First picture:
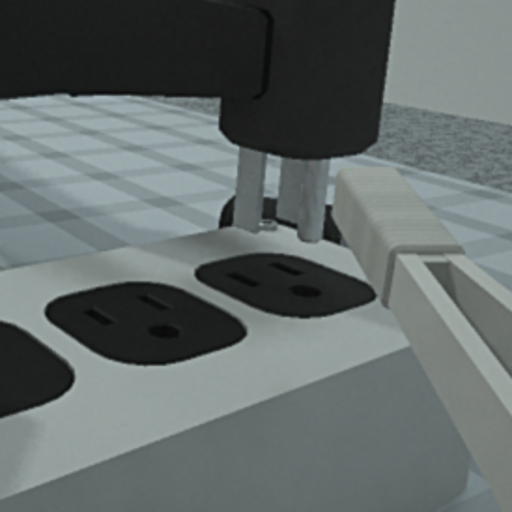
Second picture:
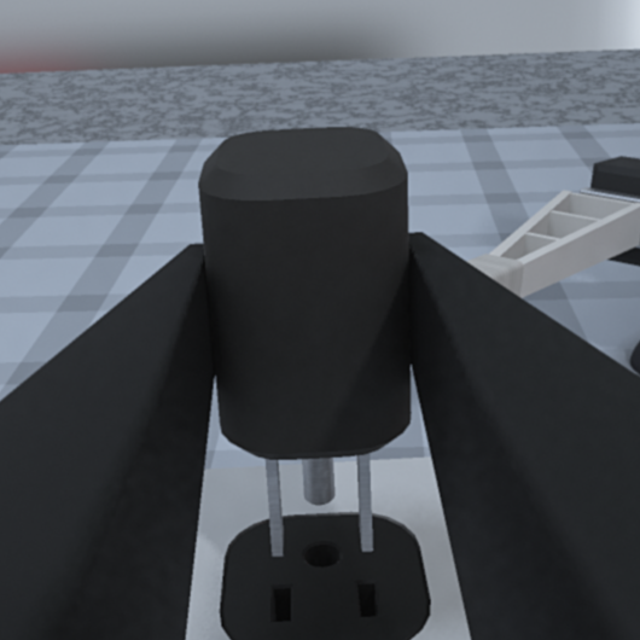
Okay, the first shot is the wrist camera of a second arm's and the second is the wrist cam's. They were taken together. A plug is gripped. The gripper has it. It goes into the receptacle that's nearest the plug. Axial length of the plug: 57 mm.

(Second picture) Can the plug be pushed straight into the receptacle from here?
Yes. It's lined up and straight, so guide it straight in.

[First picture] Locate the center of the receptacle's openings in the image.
[283, 281]

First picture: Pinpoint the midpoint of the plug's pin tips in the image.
[286, 232]

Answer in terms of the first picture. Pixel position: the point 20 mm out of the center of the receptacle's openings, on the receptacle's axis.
[292, 187]

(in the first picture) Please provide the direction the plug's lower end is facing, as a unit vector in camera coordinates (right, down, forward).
[-0.04, 0.97, 0.26]

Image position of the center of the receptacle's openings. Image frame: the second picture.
[323, 577]

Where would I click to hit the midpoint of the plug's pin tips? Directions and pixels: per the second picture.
[320, 520]

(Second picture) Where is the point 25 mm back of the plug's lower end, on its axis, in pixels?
[313, 370]

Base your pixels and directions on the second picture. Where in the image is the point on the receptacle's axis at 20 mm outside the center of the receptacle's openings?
[317, 464]

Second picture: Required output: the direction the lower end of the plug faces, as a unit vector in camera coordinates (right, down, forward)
[0.05, 0.94, 0.35]

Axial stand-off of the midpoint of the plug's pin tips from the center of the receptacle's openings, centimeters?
1.06 cm

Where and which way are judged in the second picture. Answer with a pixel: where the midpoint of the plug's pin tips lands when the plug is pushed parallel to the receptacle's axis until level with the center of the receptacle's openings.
[323, 579]

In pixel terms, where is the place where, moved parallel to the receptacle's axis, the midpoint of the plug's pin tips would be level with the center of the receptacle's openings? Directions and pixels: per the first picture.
[281, 281]

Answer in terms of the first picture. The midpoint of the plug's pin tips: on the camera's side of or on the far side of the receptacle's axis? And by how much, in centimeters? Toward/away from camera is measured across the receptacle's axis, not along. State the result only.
0.02 cm to the far side

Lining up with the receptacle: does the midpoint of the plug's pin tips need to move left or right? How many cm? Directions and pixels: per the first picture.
0.03 cm right

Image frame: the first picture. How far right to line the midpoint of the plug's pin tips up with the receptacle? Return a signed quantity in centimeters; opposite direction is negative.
0.03
